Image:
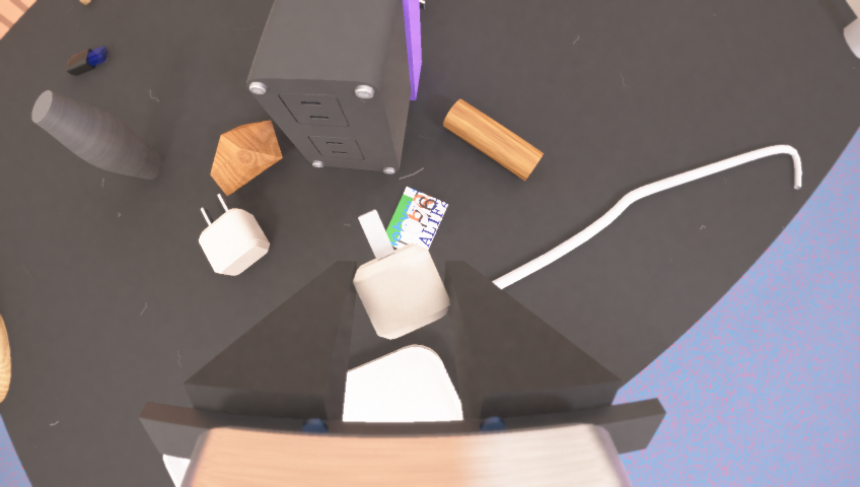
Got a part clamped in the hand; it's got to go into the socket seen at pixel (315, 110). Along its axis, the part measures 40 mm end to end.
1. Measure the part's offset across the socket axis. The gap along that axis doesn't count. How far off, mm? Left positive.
-25 mm

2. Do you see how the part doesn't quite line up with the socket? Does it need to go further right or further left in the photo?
It needs to go further left.

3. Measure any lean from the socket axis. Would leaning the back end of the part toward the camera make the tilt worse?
No

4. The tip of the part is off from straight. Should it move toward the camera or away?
away

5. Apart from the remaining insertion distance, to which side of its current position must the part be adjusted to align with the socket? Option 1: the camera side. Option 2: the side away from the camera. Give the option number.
2

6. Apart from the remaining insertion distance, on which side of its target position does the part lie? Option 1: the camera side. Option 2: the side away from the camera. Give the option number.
1

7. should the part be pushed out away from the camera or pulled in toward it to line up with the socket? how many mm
pushed out away from the camera, 12 mm

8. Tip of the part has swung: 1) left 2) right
1
